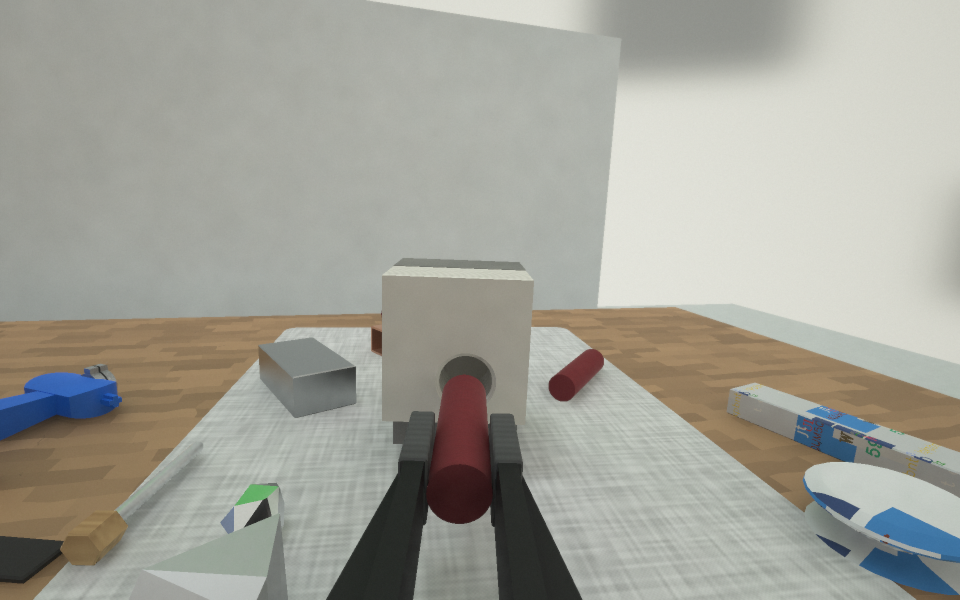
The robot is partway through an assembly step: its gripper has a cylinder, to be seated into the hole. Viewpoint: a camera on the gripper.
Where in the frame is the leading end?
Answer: (464, 395)

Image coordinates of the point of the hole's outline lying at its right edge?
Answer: (492, 383)

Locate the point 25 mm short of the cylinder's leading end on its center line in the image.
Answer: (462, 425)

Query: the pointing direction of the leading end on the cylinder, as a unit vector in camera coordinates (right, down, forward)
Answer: [-0.01, -0.20, 0.98]

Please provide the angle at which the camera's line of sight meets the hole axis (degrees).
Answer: 21

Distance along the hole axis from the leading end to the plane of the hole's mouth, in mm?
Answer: 8.3 mm

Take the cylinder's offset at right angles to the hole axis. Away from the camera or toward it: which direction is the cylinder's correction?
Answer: Toward the camera.

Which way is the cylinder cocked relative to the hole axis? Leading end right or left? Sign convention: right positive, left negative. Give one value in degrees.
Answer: 0
